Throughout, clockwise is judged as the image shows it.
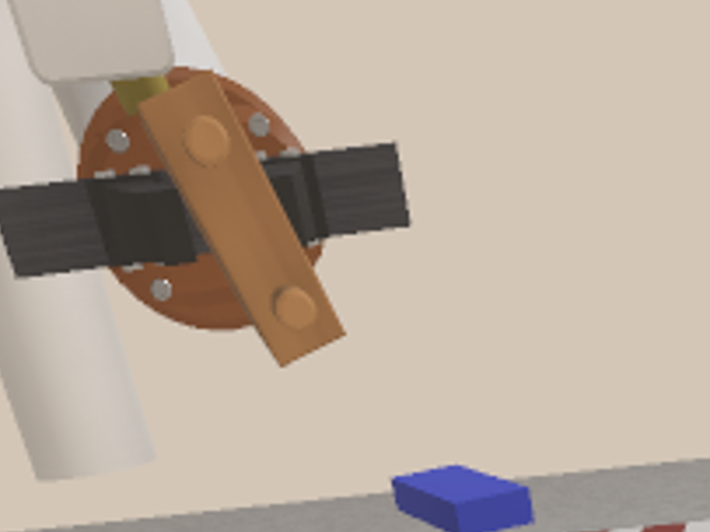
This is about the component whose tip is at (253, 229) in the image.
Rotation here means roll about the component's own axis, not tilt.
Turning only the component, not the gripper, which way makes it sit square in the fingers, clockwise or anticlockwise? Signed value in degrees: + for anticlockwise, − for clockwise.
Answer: -16.3
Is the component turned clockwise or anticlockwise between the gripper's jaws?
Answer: anticlockwise
